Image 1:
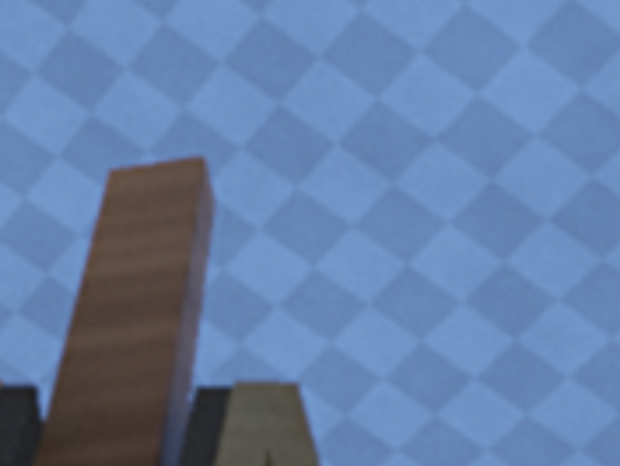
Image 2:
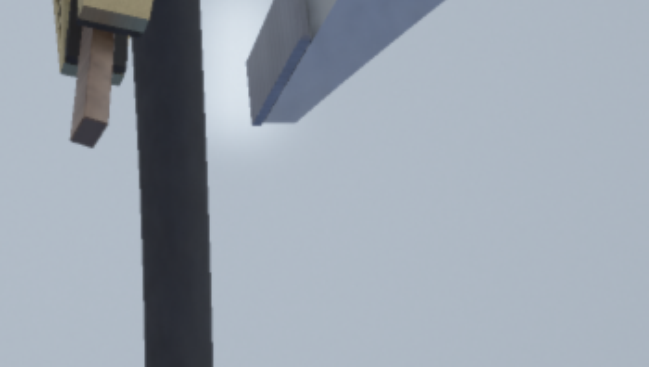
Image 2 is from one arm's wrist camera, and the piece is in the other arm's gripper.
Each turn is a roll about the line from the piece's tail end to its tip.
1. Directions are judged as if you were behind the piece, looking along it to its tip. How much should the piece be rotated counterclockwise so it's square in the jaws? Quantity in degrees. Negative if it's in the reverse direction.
-7
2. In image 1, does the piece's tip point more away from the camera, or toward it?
Away
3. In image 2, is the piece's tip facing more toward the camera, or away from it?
Toward
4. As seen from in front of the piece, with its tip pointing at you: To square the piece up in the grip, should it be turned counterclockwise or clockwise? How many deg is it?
Counterclockwise, 7°
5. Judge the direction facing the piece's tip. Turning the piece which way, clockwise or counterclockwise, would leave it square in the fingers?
Counterclockwise
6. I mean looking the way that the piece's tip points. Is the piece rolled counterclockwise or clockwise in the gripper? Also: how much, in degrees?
Counterclockwise, 7°
